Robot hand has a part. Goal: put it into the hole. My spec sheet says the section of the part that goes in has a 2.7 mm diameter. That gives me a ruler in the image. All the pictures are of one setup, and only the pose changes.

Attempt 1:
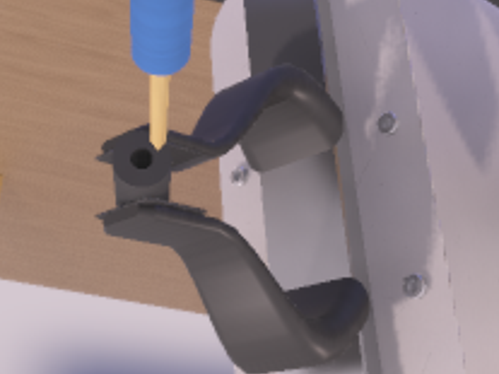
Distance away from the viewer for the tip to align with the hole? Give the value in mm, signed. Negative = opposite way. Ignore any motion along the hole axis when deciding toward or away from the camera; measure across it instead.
1.0
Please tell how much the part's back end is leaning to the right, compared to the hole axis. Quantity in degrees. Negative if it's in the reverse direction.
0
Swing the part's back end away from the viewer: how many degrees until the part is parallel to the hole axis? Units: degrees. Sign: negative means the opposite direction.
-4
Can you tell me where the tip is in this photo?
(158, 149)
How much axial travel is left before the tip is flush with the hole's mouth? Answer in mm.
6.8 mm

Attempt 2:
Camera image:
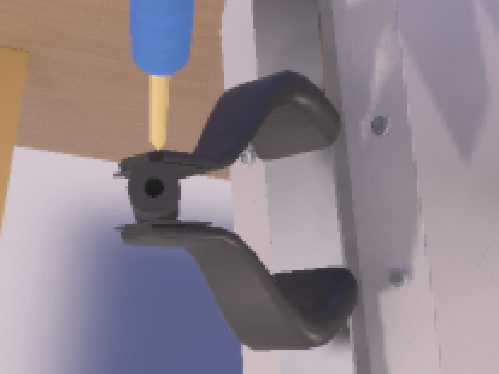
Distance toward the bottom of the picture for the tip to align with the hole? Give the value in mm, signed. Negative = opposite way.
0.9
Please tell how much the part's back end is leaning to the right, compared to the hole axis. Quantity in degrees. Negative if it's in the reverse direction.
2
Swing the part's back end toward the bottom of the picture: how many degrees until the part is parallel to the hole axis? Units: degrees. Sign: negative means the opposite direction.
13
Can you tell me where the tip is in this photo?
(158, 149)
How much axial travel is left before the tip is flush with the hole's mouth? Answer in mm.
Hard to tell when looking along the axis: probably 12 to 30 mm. A side view would help.

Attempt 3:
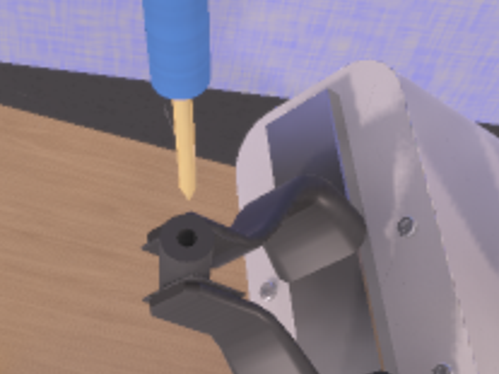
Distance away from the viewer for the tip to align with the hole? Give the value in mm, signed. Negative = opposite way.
9.3
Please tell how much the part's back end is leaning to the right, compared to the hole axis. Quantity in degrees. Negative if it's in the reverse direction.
-4
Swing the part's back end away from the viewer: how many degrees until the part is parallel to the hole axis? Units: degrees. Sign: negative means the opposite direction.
0
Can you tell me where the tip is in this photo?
(189, 199)
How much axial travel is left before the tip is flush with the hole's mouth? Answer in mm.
28.2 mm

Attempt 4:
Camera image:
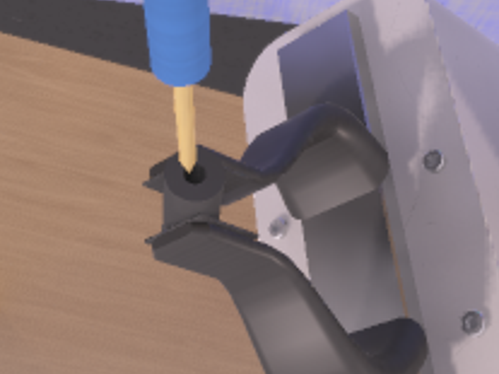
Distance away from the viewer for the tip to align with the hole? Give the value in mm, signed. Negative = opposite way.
2.5
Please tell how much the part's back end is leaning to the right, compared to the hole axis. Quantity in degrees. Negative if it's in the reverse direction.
-4
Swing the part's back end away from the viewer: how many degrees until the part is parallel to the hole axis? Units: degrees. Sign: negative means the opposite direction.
1
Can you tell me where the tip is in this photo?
(189, 171)
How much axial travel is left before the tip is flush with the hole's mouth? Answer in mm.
5.1 mm

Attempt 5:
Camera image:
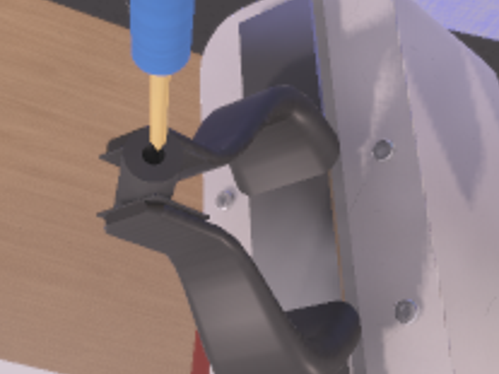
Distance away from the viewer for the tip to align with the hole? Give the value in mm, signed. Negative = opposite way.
0.9
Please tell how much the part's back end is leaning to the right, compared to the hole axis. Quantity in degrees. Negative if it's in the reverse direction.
-6
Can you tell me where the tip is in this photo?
(158, 149)
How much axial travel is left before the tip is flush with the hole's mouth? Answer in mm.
4.0 mm

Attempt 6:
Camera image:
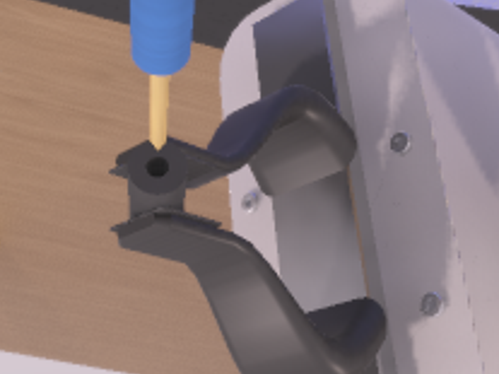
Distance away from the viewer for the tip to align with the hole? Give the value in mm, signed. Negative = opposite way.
0.0
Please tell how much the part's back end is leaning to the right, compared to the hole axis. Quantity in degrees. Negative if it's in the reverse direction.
0
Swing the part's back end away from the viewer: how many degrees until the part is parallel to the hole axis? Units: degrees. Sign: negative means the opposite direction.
0
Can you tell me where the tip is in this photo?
(158, 149)
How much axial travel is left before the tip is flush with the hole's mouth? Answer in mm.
6.7 mm

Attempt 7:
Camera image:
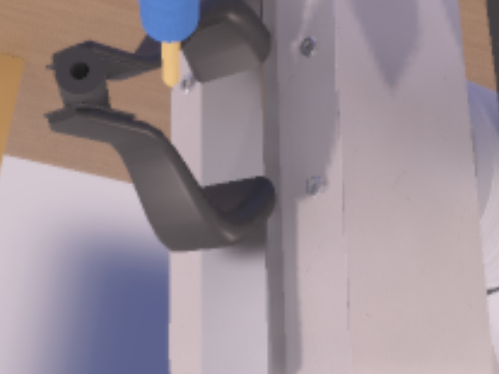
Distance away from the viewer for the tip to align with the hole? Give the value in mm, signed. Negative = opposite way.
15.1
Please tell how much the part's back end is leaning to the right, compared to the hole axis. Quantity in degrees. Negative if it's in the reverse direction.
-1
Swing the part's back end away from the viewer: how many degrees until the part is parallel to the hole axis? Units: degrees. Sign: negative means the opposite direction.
0
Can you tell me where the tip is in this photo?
(171, 86)
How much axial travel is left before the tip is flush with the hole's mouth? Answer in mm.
28.2 mm
